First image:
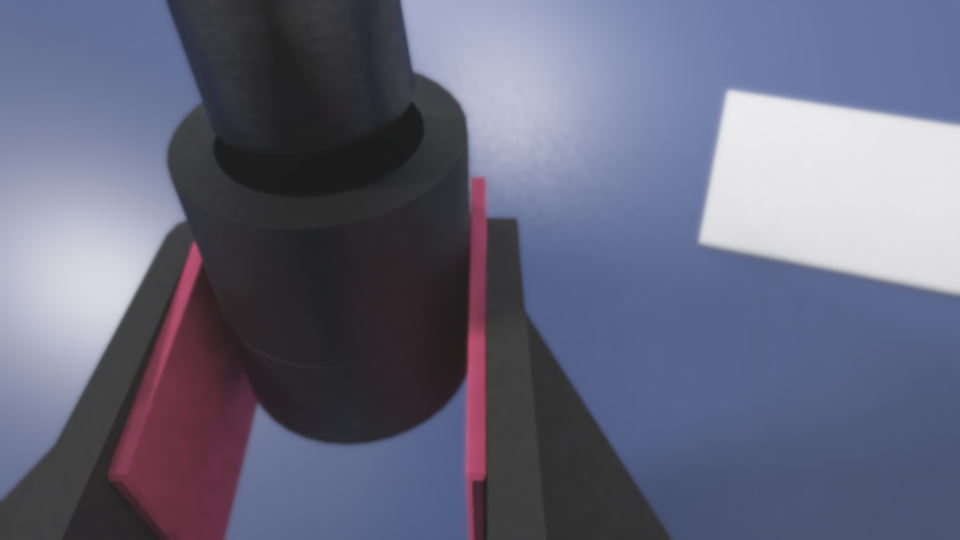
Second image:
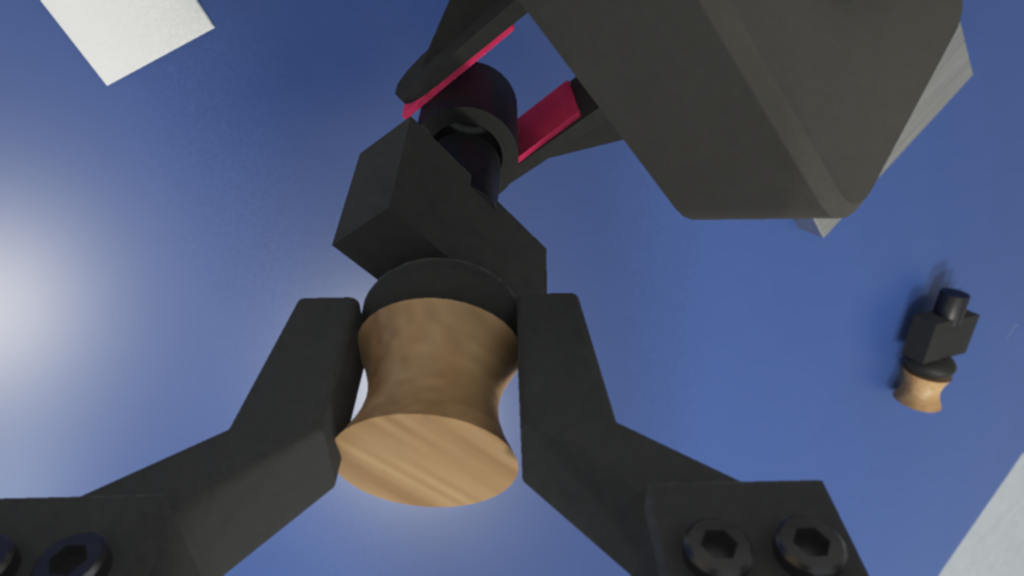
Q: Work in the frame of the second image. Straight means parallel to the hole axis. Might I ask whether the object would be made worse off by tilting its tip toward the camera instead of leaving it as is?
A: Yes
